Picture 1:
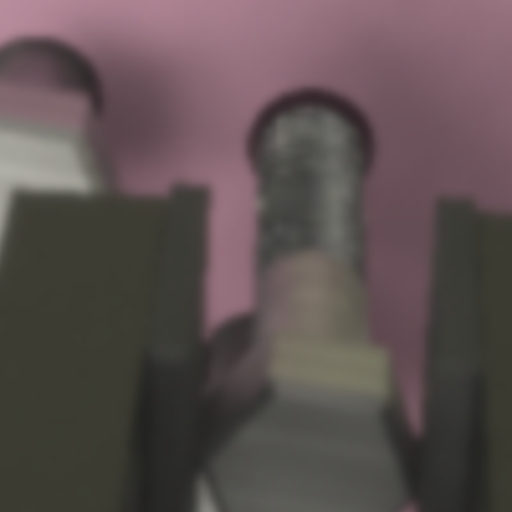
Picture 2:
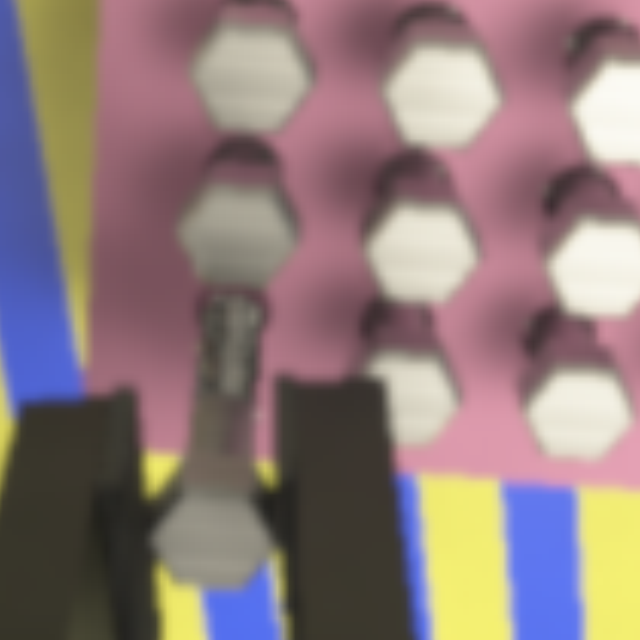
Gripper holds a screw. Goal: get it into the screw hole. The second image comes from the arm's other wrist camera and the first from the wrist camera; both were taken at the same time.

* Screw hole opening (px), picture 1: (310, 147)
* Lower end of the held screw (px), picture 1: (310, 153)
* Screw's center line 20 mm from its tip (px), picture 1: (309, 312)
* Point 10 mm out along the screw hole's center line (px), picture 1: (310, 221)
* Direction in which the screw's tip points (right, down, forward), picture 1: [-0.06, -0.33, 0.94]
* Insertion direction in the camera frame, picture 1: [-0.06, -0.33, 0.94]
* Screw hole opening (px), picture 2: (233, 311)
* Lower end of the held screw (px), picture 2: (232, 320)
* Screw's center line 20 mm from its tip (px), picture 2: (223, 428)
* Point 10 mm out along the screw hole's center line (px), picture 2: (228, 361)
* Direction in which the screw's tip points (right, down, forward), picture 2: [-0.01, -0.40, 0.92]
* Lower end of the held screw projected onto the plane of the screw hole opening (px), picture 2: (233, 313)
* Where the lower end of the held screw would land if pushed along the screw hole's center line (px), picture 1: (310, 143)
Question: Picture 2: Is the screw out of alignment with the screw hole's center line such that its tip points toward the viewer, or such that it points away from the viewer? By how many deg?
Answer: 0°
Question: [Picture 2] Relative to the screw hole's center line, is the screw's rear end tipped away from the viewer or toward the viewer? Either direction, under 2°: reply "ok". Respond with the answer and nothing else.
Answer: ok
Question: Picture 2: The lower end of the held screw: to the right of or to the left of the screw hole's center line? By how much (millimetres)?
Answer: Right, 0.1 mm
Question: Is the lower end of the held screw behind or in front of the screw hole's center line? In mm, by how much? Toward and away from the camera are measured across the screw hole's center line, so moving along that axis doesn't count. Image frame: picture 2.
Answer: Behind, 0.2 mm
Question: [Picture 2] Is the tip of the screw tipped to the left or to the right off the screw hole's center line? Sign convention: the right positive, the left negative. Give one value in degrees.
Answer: 0
